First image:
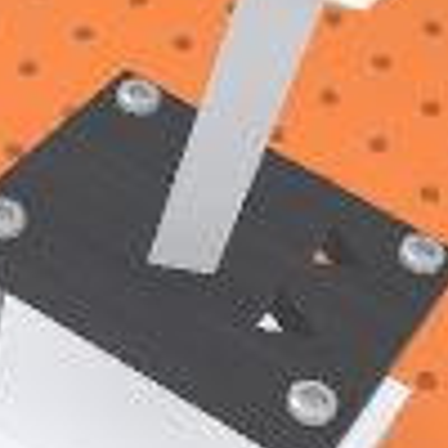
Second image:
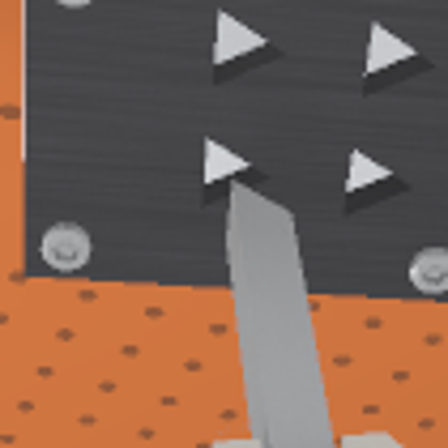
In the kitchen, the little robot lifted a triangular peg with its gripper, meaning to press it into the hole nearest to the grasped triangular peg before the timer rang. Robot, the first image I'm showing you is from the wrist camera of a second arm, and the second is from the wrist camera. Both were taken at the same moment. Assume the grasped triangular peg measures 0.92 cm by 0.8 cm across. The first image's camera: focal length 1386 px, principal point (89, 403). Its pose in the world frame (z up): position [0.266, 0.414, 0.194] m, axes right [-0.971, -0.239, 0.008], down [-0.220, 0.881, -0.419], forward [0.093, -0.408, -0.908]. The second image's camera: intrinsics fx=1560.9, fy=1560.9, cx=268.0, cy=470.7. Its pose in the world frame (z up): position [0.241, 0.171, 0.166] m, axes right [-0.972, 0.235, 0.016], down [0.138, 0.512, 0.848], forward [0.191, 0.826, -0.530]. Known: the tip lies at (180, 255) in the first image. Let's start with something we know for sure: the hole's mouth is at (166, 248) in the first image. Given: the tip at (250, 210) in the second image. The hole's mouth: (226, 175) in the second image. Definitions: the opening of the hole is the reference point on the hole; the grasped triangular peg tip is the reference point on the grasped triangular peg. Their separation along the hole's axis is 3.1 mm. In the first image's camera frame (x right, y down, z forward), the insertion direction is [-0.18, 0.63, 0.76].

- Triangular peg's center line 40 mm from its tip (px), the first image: (267, 20)
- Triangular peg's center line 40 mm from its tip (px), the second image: (281, 419)
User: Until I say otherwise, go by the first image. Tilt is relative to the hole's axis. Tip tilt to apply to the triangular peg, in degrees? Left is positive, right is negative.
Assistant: -2°
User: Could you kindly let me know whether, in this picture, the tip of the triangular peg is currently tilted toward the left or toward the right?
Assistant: The tip is tilted toward the left.
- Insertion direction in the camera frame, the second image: [-0.05, -0.65, 0.76]
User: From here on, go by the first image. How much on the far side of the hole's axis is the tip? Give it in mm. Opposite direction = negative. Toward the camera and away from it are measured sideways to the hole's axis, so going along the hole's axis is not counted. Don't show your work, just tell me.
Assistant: -3.8
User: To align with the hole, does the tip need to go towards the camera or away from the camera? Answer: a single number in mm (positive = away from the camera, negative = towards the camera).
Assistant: +3.8
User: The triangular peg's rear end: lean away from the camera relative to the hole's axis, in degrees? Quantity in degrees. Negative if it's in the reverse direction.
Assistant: -4
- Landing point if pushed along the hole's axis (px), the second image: (249, 197)
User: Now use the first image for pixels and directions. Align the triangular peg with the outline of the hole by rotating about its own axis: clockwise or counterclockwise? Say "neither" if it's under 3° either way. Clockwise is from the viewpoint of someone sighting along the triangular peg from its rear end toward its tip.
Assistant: neither
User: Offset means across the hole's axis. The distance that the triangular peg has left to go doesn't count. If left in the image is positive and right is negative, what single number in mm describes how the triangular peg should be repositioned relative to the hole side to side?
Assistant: +2.0 mm
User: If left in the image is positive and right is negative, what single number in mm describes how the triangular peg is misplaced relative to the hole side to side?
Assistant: -2.0 mm
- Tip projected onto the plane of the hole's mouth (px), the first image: (174, 271)
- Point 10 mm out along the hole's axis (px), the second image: (229, 216)
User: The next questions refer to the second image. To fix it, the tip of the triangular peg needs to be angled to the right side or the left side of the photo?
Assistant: It needs to be angled to the right side.
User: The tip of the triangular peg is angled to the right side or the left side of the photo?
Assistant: It is angled to the left side.
